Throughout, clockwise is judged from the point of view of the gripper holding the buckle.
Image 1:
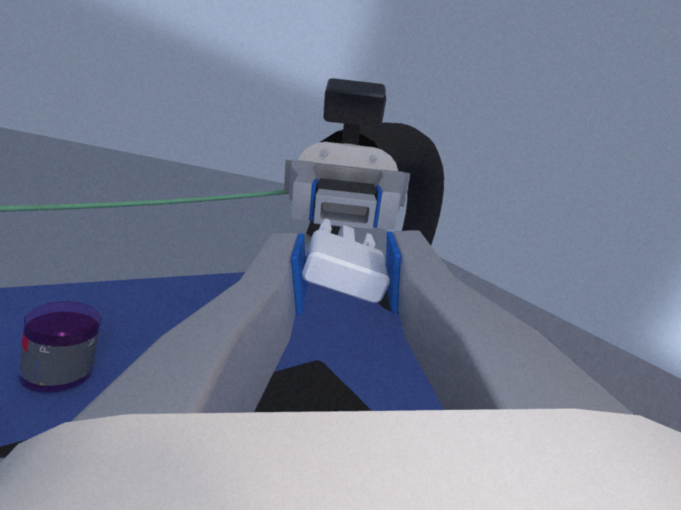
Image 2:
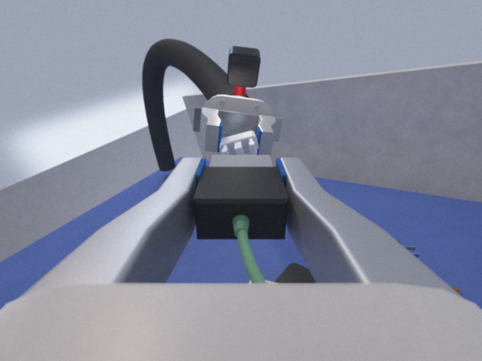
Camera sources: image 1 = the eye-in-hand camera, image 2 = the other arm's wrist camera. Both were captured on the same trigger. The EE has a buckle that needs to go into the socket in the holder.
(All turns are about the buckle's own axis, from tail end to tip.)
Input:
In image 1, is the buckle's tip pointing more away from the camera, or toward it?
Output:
away
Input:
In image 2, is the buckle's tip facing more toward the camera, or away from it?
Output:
toward
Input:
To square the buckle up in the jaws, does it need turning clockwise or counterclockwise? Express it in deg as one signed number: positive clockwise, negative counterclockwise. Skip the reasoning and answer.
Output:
-22
